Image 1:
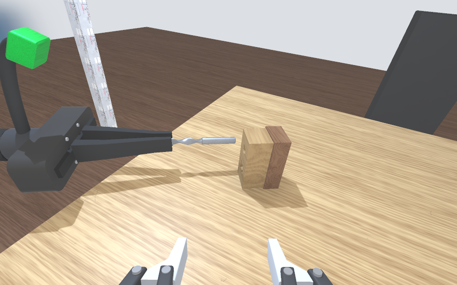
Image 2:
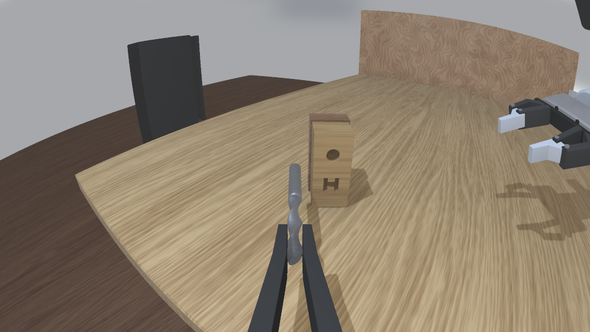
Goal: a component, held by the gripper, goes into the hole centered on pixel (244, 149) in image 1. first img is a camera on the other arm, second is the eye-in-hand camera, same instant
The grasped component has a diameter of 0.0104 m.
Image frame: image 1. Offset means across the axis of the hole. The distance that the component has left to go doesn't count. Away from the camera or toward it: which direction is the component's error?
Away from the camera.
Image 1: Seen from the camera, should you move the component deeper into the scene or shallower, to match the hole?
Shallower
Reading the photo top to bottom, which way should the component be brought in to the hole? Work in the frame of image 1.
Toward the bottom
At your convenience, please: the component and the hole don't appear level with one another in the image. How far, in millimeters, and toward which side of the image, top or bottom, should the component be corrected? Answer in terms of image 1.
Toward the bottom, 13 mm
